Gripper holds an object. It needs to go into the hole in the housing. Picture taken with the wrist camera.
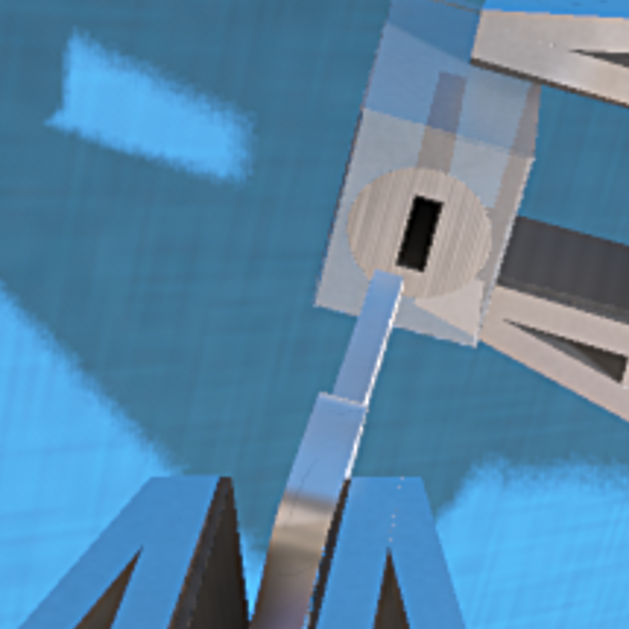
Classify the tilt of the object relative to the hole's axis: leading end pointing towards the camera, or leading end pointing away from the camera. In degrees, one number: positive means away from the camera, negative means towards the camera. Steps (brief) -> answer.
If it were straight, the object would be seen about 28° from end-on
It's seen about 30° from end-on
Its back end leans 30 - 28 = 2° away from the camera, so its leading end points towards the camera
Answer: -2
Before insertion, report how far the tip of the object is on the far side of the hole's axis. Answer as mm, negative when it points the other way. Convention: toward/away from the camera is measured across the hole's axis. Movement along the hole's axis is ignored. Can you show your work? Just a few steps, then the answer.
Leading end at (385, 292), hole at (419, 233)
Gap along the axis ≈ 10.1 mm
Pushed straight in, it lands at (397, 241)
Its miss has a component of 12.3 px away from the camera
Scale that way ≈ 9.69 px/mm
Offset = 12.3 / 9.69 = 1.3 mm
Answer: 1.3
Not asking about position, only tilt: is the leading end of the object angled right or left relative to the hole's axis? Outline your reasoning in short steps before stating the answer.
Leading end at (385, 292)
30 mm back along its center line: (324, 478)
If it were straight, that would be at (345, 476)
The difference has a component of 19.8 px left
At about 13.21 px/mm, that's 19.8 / 13.21 = 1.5 mm
Its back end leans asin(1.5 / 30) = 3° that way, so its leading end points right
Answer: right
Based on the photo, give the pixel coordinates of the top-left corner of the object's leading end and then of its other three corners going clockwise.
(374, 277), (402, 285), (397, 306), (369, 298)
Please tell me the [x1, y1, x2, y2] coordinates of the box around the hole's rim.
[394, 193, 444, 272]
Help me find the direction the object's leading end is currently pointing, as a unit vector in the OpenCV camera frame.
[0.07, -0.54, 0.84]
